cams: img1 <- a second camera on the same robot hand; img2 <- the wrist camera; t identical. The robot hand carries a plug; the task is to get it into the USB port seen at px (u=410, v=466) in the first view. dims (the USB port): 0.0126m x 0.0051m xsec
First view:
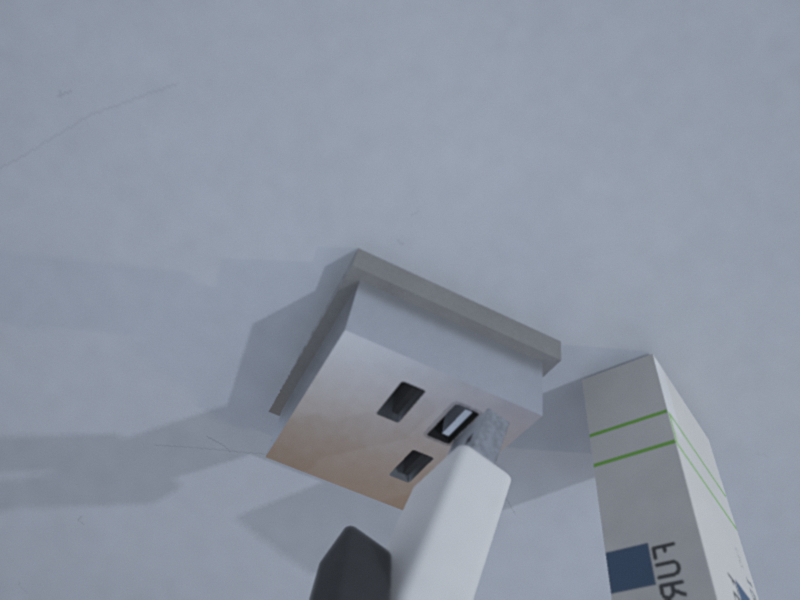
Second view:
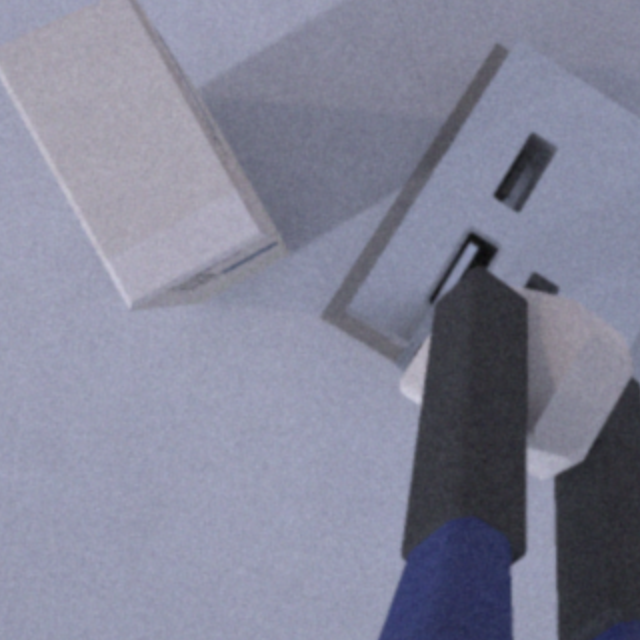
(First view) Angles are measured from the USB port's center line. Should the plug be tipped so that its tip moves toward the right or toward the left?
Its tip should move toward the left.
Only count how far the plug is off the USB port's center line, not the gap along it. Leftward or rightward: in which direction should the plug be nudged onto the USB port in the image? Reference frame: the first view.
Leftward
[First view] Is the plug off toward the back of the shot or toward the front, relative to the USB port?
Toward the front
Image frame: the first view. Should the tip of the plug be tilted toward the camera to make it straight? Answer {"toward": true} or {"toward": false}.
{"toward": true}
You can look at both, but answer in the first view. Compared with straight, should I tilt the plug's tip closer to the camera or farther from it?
Closer to the camera.
